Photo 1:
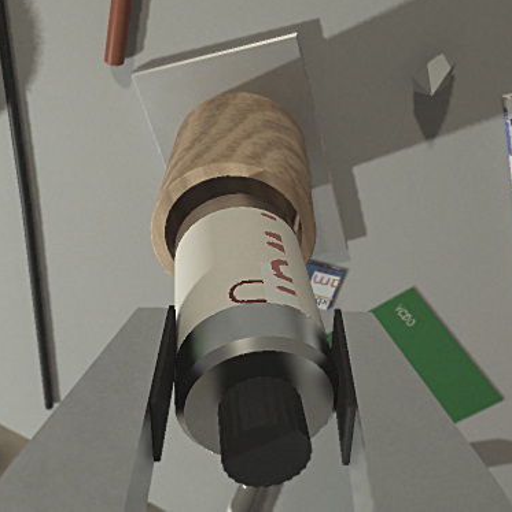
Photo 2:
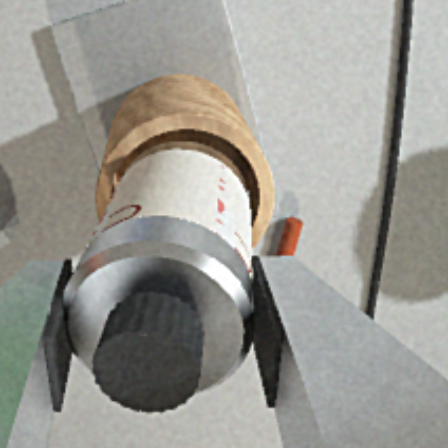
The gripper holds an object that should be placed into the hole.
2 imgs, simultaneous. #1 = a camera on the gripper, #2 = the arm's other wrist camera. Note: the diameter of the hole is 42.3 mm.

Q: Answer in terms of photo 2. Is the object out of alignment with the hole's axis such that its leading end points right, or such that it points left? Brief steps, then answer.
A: Leading end at [183, 201]
50 mm back along its center line: [162, 297]
If it were straight, that would be at [193, 298]
The difference has a component of 31.3 px left
At about 5.0 px/mm, that's 31.3 / 5.0 = 6.3 mm
Its rear end leans asin(6.3 / 50) = 7° that way, so its leading end points right
Answer: Right

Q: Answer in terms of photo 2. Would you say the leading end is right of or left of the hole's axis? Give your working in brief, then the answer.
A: Leading end at [183, 201], hole at [185, 201]
Gap along the axis ≈ 2.2 mm
Pushed straight in, it lands at [183, 198]
Its miss has a component of 2.3 px left
Scale that way ≈ 3.57 px/mm
Offset = 2.3 / 3.57 = 0.6 mm
Answer: Left

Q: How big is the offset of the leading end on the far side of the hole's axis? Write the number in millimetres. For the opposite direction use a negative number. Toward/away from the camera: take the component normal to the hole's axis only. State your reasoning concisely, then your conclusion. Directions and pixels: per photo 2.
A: Photo 2: leading end at [183, 201], hole at [185, 201]
Photo 1: leading end at [235, 242], hole at [233, 235]
Let g be the gap along the axis, d the offset away from photo 2's camera, and s the offset to the right in photo 2
s ≈ -0.6 mm
In photo 2 it looks 0.0 mm out along the axis: 0.39 g + 0.92 d = 0.0
In photo 1 it looks 1.9 mm out along the axis: 0.56 g - 0.82 d + 0.14 s = 1.9
Solving: g = 2.2 mm, d = -0.9 mm
Answer: -0.9

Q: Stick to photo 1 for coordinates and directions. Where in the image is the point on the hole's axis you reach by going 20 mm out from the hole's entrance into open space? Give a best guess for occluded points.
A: [230, 276]

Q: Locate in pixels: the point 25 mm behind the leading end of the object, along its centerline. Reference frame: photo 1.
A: [243, 295]

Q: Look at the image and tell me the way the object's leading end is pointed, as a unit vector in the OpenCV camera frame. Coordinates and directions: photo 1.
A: [-0.12, -0.43, 0.90]

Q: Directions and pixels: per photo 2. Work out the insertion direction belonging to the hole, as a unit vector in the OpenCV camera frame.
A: [0.00, -0.28, 0.96]

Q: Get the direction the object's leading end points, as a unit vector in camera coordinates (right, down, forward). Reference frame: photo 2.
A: [0.13, -0.28, 0.95]

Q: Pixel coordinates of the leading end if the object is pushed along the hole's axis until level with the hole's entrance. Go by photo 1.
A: [235, 238]

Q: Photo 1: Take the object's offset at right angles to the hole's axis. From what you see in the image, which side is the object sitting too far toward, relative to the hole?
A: The right

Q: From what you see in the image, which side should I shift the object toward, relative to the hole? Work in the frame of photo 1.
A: The left
